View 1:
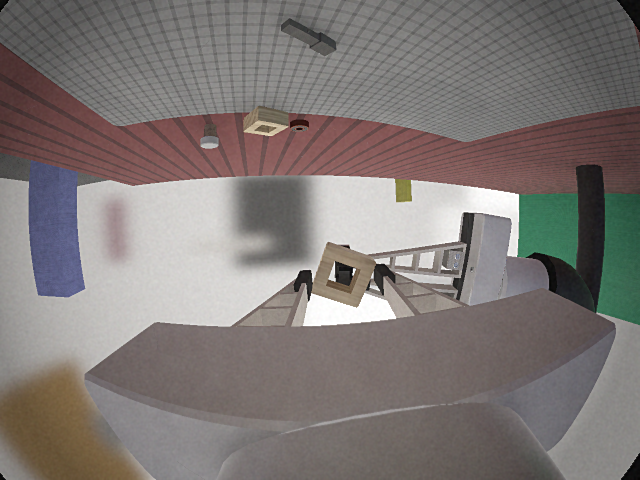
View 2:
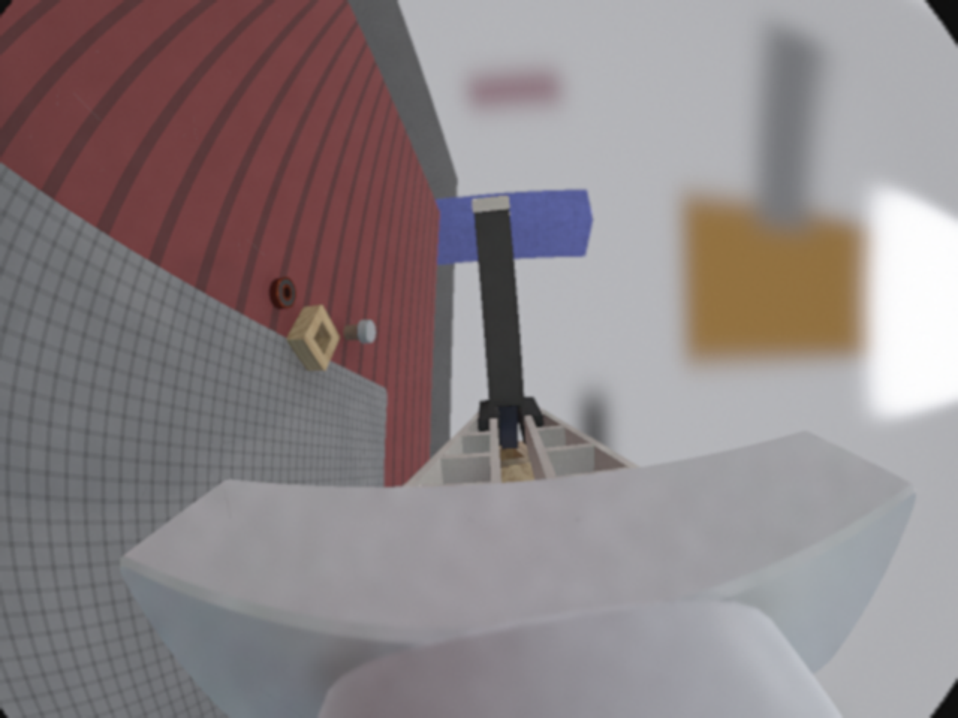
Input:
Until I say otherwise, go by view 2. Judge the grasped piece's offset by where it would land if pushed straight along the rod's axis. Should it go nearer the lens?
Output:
Yes
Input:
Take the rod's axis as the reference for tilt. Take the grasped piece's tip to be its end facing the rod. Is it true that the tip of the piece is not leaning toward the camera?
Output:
Yes
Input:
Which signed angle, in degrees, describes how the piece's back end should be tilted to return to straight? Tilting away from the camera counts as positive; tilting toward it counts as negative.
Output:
+2.7°
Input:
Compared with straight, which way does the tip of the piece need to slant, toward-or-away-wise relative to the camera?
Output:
Toward the camera
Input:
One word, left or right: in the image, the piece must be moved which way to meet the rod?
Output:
right
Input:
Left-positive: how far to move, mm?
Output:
-5 mm
